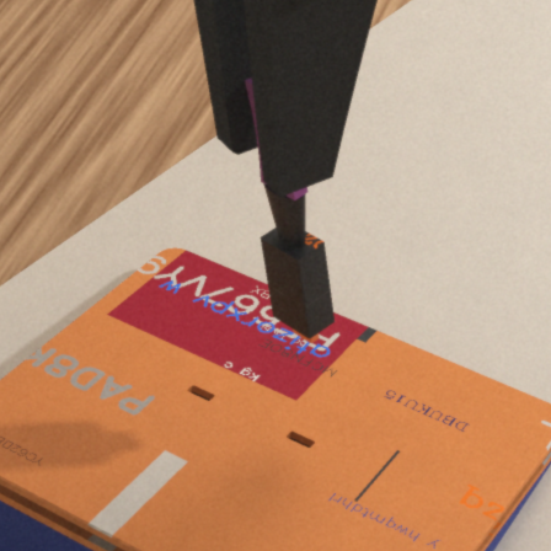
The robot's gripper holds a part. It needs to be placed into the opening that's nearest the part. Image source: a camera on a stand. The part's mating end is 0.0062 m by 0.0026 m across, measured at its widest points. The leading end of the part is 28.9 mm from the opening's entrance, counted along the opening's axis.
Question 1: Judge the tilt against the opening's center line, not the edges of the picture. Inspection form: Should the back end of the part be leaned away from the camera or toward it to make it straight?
The back end should be leaned 5° away from the camera.
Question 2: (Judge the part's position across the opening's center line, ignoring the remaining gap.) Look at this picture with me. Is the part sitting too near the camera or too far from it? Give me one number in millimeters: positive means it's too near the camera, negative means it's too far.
-1.5 mm
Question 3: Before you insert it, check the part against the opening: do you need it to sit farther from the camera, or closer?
Closer
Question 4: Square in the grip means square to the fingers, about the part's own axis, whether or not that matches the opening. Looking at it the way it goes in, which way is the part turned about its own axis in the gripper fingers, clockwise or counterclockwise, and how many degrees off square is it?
9° counterclockwise
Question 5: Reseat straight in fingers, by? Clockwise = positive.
+9°
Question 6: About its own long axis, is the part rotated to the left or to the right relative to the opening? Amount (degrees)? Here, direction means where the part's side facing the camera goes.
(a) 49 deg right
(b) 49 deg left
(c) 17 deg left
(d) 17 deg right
c
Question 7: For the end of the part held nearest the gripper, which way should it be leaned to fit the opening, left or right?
right
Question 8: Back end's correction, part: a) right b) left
a
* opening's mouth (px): (300, 439)
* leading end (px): (306, 335)
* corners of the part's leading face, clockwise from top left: (292, 332), (300, 326), (320, 338), (311, 344)
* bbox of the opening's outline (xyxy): [285, 430, 315, 448]
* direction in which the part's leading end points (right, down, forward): [0.17, 0.79, 0.59]
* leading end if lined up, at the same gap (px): (313, 340)
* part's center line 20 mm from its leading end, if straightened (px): (315, 261)
